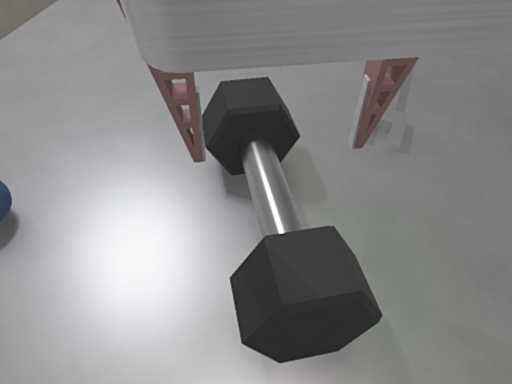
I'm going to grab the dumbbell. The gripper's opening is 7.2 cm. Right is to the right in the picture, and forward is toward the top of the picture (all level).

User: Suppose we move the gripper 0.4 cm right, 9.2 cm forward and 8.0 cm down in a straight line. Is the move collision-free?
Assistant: No
